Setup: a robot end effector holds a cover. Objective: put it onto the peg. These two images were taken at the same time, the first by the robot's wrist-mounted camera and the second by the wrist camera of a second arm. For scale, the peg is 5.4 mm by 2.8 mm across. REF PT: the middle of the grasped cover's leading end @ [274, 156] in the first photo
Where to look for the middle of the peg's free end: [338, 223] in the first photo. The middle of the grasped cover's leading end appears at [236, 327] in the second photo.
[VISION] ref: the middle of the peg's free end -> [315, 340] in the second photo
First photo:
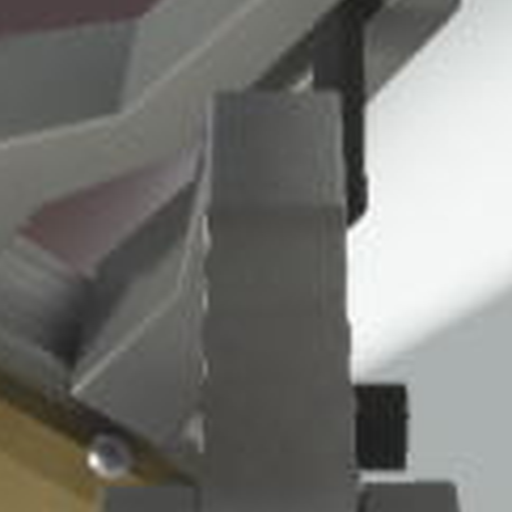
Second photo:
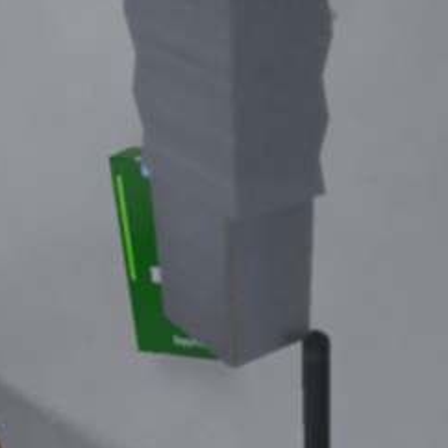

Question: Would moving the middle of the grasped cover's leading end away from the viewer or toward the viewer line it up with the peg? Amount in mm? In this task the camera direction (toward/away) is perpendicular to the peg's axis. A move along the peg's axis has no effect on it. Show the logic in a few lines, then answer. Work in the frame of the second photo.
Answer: The second photo: leading end at [236, 327], peg at [315, 340]
The first photo: leading end at [274, 156], peg at [338, 223]
Let g be the gap along the axis, d the offset away from the second photo's camera, and s the offset to the right in the second photo
s ≈ -7.7 mm
In the second photo it looks 1.4 mm out along the axis: 0.85 g + 0.53 d + 0.03 s = 1.4
In the first photo it looks -5.0 mm out along the axis: 0.61 g - 0.63 d + 0.48 s = -5.0
Solving: g = 0.4 mm, d = 2.4 mm
Final answer: toward, 2.4 mm
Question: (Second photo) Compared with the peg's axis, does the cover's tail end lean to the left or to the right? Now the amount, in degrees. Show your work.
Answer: Leading end at [236, 327]
20 mm back along its center line: [228, 116]
If it were straight, that would be at [217, 115]
The difference has a component of 10.9 px to the right
At about 12.22 px/mm, that's 10.9 / 12.22 = 0.9 mm
Its tail end leans asin(0.9 / 20) = 3° that way, so its leading end points to the left
Final answer: right, 3°
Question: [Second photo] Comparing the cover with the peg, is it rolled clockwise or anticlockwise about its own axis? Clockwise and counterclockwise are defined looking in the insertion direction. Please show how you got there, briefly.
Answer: Across its leading end, its midline runs from [195, 343] to [274, 312]
Matched to the peg, that would run from [187, 326] to [284, 328]
So it's rolled about 40° anticlockwise
Final answer: anticlockwise
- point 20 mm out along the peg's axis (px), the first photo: [338, 401]
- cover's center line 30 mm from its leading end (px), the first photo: [278, 449]
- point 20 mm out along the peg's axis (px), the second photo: [313, 127]
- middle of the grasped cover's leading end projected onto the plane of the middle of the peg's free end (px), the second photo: [236, 331]
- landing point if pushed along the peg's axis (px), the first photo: [274, 153]
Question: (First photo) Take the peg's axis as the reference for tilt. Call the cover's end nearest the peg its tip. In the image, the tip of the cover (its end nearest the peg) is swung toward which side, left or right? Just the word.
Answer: left
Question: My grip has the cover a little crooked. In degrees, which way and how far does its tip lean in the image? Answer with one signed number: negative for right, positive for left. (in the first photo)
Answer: 2°
